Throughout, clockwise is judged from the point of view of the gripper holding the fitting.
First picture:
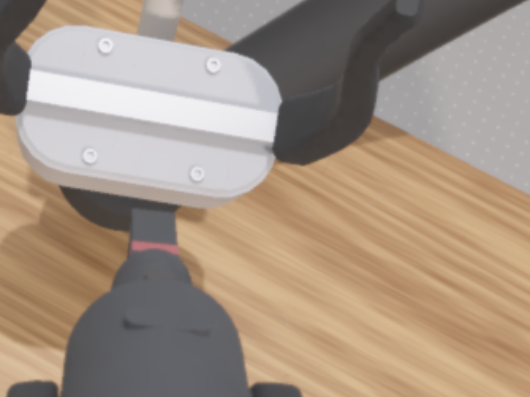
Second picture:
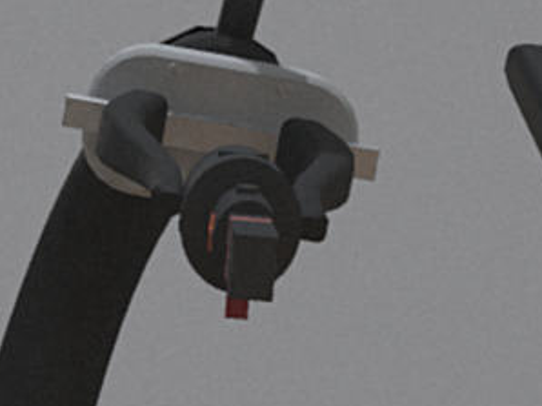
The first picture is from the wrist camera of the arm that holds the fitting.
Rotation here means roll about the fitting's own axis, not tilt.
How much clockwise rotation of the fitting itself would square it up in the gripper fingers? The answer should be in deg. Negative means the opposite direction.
-6
